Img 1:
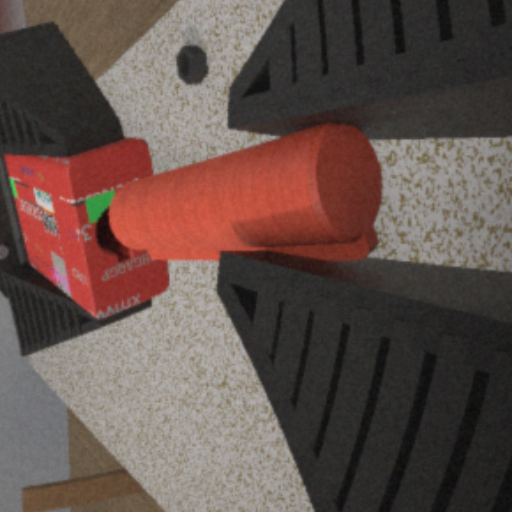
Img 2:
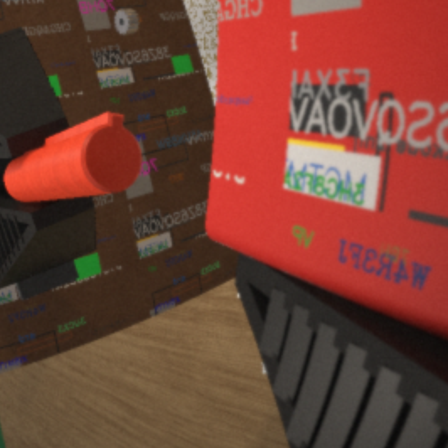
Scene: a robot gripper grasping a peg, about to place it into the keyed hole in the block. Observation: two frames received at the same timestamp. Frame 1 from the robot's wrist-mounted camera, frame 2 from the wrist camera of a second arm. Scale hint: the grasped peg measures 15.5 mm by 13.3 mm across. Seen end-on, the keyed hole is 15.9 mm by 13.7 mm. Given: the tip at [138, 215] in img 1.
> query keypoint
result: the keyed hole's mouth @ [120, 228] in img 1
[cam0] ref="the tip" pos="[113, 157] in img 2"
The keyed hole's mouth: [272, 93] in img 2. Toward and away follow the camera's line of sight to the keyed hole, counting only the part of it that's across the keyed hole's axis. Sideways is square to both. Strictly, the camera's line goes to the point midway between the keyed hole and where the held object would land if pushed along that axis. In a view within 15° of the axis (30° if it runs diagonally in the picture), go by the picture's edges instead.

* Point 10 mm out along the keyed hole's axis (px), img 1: [140, 237]
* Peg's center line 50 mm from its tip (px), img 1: [326, 184]
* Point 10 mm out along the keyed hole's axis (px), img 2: [230, 91]
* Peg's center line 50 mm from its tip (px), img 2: [30, 177]
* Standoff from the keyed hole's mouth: 31 mm
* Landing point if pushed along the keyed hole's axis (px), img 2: [212, 188]
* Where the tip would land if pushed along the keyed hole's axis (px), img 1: [74, 191]
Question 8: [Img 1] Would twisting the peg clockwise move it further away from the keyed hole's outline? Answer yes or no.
No
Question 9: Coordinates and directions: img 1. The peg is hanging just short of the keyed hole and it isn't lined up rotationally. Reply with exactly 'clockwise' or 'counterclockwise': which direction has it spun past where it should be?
counterclockwise
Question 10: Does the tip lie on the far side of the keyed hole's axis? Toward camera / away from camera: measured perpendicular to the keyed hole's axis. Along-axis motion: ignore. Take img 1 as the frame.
No
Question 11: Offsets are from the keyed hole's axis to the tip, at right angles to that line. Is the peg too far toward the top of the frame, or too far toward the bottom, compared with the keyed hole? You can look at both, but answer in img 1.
Too far toward the top
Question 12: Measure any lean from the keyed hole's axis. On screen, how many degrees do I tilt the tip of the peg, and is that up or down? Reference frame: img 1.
12°, up
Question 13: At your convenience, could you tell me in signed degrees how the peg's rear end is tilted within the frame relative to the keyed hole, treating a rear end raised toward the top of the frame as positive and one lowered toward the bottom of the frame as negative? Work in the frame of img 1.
+12°
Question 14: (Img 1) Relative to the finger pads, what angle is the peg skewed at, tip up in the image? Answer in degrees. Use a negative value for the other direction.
-8
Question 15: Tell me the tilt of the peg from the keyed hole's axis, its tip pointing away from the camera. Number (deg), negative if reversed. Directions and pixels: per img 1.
9
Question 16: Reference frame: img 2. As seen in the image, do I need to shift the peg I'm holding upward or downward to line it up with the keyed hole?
upward
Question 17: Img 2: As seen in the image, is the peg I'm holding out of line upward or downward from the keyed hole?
downward
